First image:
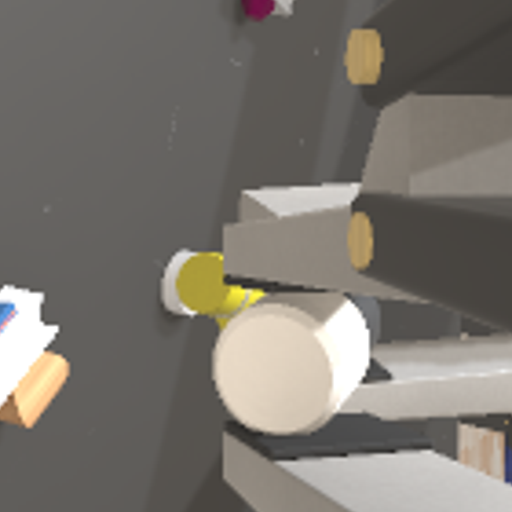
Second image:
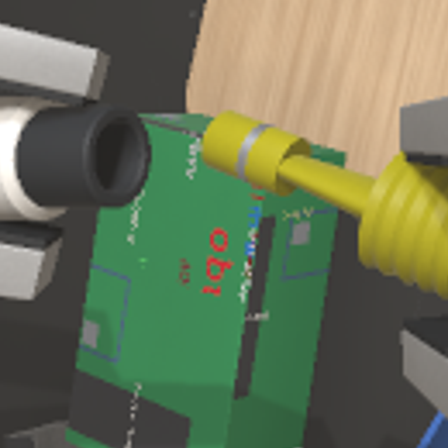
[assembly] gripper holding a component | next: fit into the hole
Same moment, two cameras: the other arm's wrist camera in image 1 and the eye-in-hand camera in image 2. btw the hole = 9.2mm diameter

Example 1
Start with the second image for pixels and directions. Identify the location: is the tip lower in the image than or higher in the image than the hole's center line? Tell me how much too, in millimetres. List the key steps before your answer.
Tip at (219, 138), hole at (120, 156)
Gap along the axis ≈ 1.5 mm
Pushed straight in, it lands at (210, 138)
Its miss has a component of 16.8 px toward the top of the picture
Scale that way ≈ 7.43 px/mm
Offset = 16.8 / 7.43 = 2.3 mm
Answer: 2.3 mm higher

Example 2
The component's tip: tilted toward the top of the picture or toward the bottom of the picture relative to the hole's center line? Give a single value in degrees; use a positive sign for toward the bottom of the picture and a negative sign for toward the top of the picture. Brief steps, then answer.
Tip at (219, 138)
30 mm back along its center line: (400, 210)
If it were straight, that would be at (410, 134)
The difference has a component of 75.9 px toward the bottom of the picture
At about 7.49 px/mm, that's 75.9 / 7.49 = 10.1 mm
Its rear end leans asin(10.1 / 30) = 20° that way, so its tip points toward the top of the picture
Answer: -20

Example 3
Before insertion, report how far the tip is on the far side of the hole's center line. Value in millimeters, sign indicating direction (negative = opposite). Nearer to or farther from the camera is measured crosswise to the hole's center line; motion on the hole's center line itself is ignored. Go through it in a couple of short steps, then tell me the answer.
The second image: tip at (219, 138), hole at (120, 156)
The first image: tip at (204, 282), hole at (334, 318)
Let g be the gap along the axis, d the offset away from the second image's camera, and s the offset downward in the second image
s ≈ -2.3 mm
In the second image it looks 13.3 mm out along the axis: 0.79 g + 0.62 d + 0.01 s = 13.3
In the first image it looks -9.9 mm out along the axis: 0.39 g - 0.62 d - 0.68 s = -9.9
Solving: g = 1.6 mm, d = 19.5 mm
Answer: 19.5
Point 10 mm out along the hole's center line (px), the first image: (354, 298)
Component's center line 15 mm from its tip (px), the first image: (237, 291)
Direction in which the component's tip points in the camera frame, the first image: [-0.22, -0.23, -0.95]
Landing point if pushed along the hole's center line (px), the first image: (199, 284)

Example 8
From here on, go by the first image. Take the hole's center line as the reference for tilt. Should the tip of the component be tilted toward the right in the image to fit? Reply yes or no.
no

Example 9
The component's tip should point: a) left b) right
a
